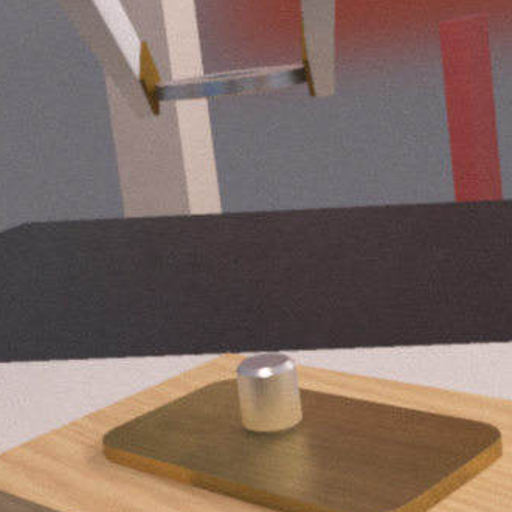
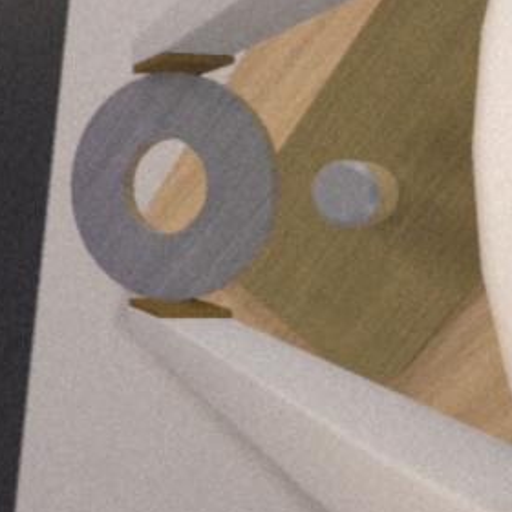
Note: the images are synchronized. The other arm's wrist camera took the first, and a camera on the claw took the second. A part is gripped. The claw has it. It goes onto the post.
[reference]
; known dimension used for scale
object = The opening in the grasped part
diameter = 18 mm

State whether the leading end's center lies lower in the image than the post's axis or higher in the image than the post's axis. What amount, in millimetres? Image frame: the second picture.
0.0 mm

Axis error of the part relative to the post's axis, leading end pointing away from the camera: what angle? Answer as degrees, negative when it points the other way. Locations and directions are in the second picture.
0

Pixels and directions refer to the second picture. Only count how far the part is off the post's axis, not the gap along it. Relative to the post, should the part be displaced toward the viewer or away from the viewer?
Toward the viewer

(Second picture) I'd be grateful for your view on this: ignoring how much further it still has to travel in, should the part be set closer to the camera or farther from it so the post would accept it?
closer

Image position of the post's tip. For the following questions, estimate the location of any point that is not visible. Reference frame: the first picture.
(264, 361)

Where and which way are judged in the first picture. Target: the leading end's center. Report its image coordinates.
(233, 89)

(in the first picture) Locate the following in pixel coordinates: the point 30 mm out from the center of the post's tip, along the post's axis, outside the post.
(251, 259)

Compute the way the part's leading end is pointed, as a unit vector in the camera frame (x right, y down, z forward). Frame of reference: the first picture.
[0.13, 0.98, 0.17]

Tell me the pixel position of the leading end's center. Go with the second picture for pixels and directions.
(174, 186)

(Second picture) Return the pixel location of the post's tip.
(341, 193)

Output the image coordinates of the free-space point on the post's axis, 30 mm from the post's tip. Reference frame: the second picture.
(294, 191)

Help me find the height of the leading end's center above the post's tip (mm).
77.5 mm

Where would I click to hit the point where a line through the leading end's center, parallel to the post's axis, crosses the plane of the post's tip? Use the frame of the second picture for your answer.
(325, 192)

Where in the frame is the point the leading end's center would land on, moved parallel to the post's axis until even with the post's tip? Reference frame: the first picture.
(266, 356)
